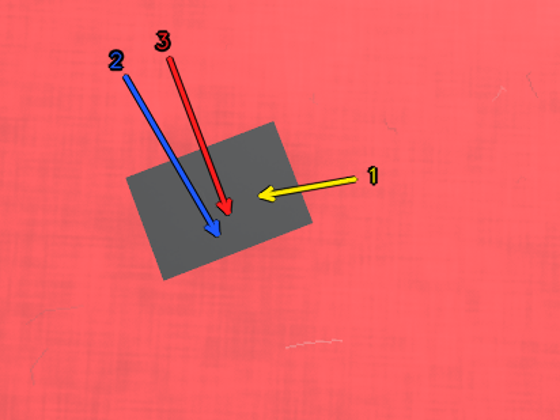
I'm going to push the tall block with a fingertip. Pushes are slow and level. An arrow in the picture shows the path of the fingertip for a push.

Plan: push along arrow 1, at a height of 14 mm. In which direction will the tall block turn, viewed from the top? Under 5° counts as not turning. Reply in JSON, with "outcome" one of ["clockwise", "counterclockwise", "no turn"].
{"outcome": "no turn"}
